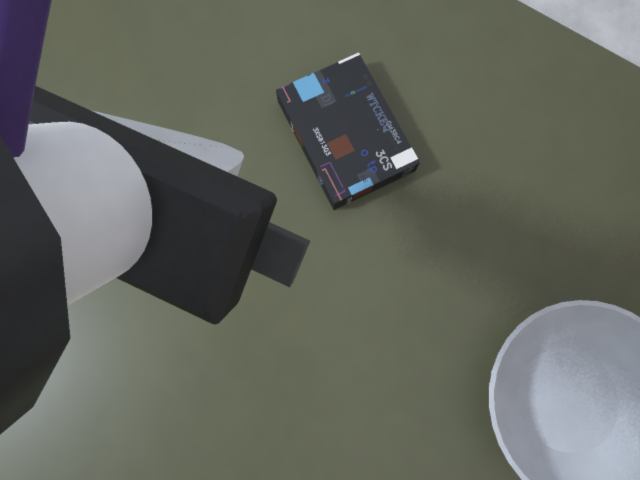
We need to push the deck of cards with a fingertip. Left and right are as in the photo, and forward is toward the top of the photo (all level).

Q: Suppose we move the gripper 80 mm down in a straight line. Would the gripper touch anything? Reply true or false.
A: false
